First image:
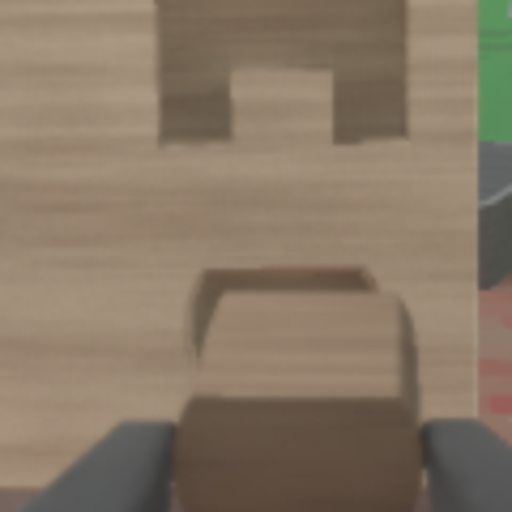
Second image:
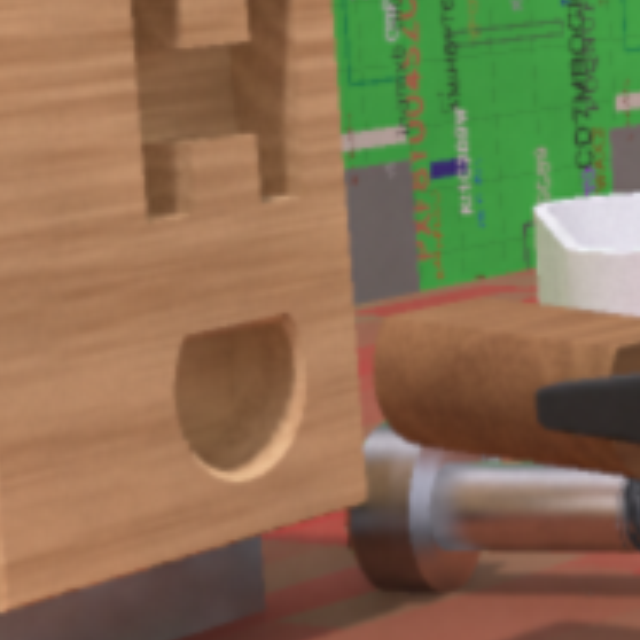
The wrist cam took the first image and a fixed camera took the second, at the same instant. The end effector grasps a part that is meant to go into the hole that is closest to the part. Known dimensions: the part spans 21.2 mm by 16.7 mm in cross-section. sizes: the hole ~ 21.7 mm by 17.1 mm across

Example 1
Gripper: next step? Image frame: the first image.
Swing the part's rear end 3° right and 4° toward the top of the picture, pivoting on its tip. Shift the part 2.6 mm left and 3.5 mm toward the bottom of the picture. Then push it straight in.
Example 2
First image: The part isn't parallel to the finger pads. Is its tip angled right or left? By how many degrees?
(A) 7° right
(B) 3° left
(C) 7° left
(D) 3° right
D
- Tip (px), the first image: (311, 350)
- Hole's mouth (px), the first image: (284, 329)
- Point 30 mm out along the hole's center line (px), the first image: (285, 390)
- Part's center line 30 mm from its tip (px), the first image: (298, 449)
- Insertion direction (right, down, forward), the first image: [0.08, -0.16, 0.98]
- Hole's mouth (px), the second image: (242, 383)
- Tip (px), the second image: (434, 357)
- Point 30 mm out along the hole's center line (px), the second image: (441, 390)
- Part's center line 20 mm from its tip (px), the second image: (568, 375)
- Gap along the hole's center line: 27.2 mm
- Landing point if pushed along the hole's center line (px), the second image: (255, 351)
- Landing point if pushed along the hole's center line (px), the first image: (308, 299)
